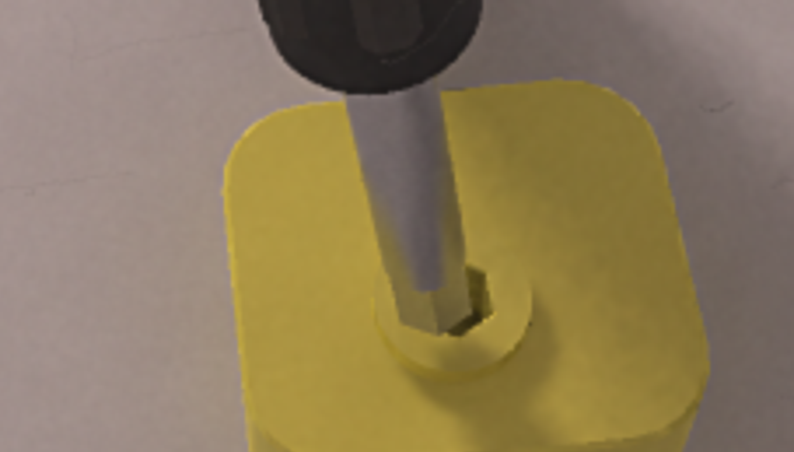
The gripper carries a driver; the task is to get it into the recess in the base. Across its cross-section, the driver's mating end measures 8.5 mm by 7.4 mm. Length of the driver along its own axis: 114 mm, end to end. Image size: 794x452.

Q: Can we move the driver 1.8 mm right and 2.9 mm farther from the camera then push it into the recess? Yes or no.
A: No. Swing the driver's rear end 8° right and 3° closer to the camera, pivoting on its bottom. Then make that move, and guide it straight in.
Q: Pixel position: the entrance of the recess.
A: (452, 296)
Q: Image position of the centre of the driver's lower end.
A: (433, 301)
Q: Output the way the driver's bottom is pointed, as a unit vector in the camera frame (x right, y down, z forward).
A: [0.19, 0.64, 0.75]
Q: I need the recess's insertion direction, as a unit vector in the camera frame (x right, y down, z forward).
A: [0.07, 0.58, 0.81]
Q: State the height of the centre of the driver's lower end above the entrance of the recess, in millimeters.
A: 4.6 mm
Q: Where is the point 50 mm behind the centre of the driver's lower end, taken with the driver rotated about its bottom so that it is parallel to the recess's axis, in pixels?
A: (456, 54)
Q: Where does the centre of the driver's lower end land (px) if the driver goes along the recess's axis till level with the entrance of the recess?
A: (431, 319)
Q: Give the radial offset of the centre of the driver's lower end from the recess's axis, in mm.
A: 3.4 mm
